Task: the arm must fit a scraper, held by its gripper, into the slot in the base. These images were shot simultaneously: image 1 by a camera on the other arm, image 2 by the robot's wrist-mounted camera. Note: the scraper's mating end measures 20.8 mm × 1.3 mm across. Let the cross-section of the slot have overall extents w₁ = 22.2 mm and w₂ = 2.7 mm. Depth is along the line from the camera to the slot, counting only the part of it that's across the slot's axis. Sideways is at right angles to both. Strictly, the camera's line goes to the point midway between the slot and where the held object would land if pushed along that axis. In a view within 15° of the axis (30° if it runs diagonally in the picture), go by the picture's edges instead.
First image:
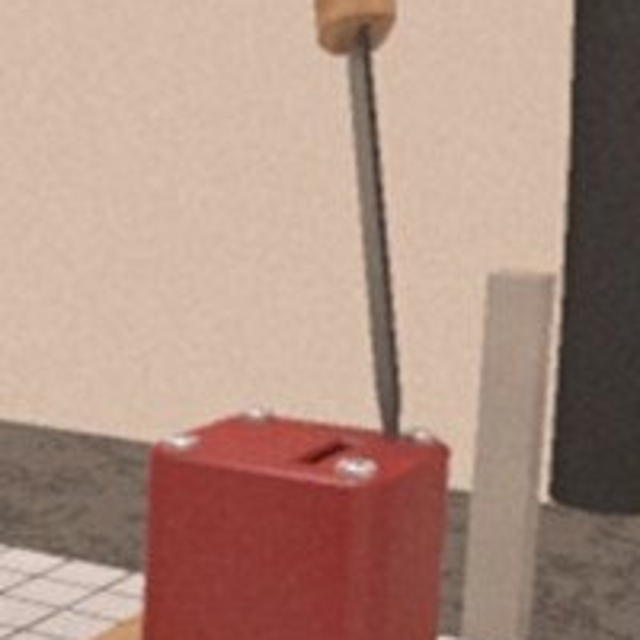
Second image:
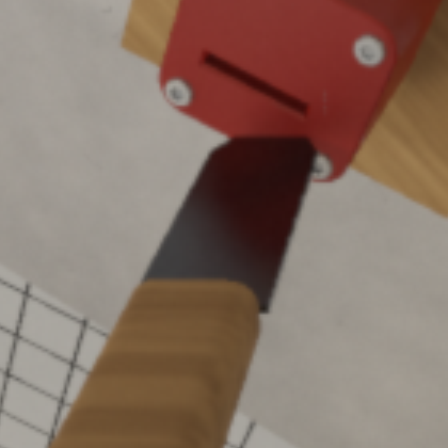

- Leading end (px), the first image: (392, 439)
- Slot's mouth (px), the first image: (327, 450)
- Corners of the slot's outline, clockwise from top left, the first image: (293, 461), (343, 438), (358, 440), (310, 463)
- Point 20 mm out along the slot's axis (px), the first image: (334, 326)
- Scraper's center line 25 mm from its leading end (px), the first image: (378, 285)
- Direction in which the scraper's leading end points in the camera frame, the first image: [0.06, 0.99, -0.11]
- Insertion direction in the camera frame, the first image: [-0.03, 0.99, 0.12]
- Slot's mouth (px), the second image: (254, 85)
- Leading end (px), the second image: (270, 137)
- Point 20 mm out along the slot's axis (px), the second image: (213, 134)
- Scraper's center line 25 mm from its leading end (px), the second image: (248, 191)
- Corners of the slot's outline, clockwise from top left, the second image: (205, 53), (307, 106), (303, 117), (202, 64)
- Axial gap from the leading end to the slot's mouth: 1.8 mm
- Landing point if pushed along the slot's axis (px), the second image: (274, 133)
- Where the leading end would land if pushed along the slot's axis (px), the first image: (391, 450)

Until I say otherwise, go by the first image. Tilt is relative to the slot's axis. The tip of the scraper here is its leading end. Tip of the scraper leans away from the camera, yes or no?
No

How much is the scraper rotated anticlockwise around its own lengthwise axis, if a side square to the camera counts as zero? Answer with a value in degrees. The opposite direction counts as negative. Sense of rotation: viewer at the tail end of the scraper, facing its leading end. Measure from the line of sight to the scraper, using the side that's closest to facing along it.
8

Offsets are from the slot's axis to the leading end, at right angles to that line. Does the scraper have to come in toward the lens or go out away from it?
in

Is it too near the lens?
No

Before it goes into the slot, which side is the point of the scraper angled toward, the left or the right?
It's angled toward the right.

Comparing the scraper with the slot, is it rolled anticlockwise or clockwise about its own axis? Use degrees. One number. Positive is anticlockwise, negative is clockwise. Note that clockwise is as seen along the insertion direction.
25

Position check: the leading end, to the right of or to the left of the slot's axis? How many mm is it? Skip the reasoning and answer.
9.9 mm right

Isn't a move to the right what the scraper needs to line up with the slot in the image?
No
